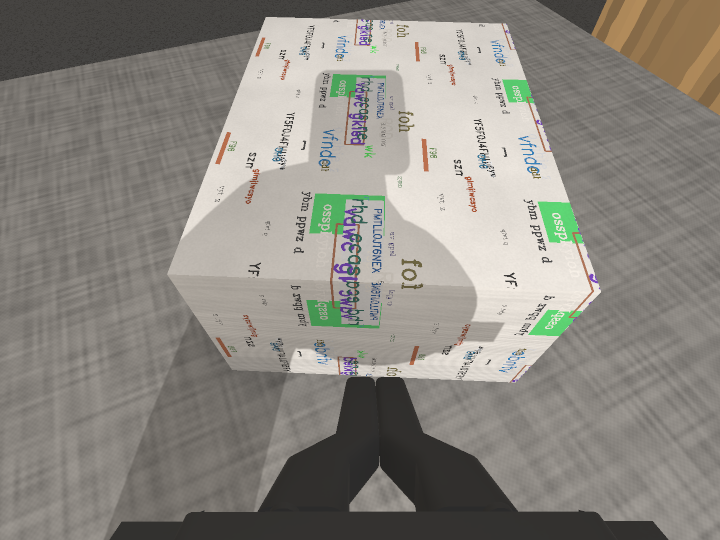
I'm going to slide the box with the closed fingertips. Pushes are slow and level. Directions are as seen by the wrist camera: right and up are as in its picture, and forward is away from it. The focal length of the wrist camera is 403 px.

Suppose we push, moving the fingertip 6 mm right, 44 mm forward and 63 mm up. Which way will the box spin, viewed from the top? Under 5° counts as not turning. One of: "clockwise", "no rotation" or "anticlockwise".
no rotation

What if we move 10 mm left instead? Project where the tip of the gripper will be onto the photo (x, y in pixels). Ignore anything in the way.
(343, 394)

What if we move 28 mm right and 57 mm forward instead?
(434, 355)

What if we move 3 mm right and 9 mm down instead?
(385, 425)

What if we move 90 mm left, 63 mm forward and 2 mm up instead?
(173, 348)
